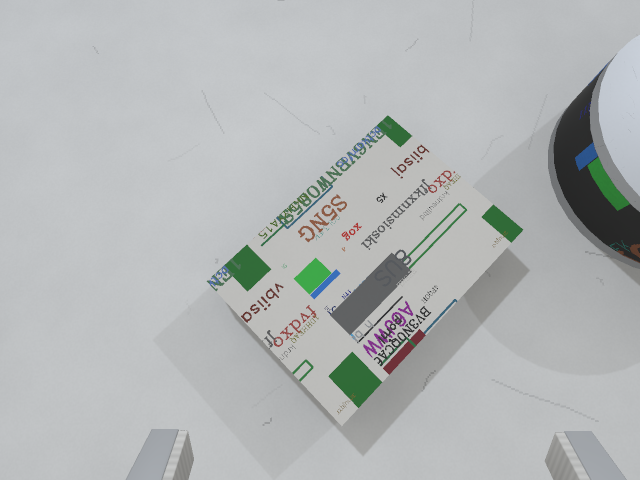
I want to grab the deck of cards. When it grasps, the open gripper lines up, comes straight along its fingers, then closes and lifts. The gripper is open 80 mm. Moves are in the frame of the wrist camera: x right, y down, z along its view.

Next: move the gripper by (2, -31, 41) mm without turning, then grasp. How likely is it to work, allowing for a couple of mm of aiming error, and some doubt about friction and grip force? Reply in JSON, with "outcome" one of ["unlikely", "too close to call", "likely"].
{"outcome": "unlikely"}

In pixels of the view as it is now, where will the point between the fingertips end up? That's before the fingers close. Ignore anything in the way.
(362, 285)

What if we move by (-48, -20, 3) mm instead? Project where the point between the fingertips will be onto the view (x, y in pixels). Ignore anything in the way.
(160, 350)

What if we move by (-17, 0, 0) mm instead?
(294, 443)
